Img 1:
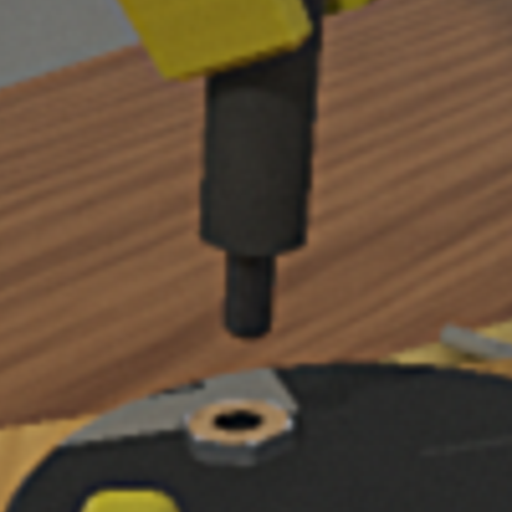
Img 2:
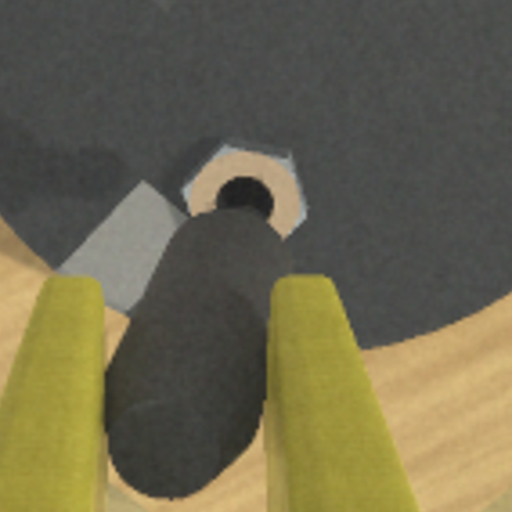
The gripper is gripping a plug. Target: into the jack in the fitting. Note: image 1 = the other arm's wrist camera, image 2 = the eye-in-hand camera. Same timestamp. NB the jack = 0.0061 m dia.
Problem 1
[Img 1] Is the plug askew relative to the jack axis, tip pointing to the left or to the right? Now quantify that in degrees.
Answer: 6 degrees left
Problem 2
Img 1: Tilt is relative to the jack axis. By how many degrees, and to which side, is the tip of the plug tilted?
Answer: 6° to the left
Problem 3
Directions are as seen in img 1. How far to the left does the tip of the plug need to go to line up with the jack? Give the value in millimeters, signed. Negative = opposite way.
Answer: 1.5
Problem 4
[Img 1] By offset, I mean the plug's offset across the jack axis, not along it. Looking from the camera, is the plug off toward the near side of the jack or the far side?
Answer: Near side
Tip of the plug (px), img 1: (246, 333)
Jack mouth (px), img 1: (238, 421)
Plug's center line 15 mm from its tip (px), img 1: (255, 201)
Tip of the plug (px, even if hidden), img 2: (243, 229)
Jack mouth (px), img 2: (244, 203)
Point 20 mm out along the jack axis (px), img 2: (233, 291)
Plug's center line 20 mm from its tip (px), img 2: (213, 311)
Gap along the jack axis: 11.2 mm
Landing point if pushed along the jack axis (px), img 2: (249, 184)
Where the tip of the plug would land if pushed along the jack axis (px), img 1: (251, 426)
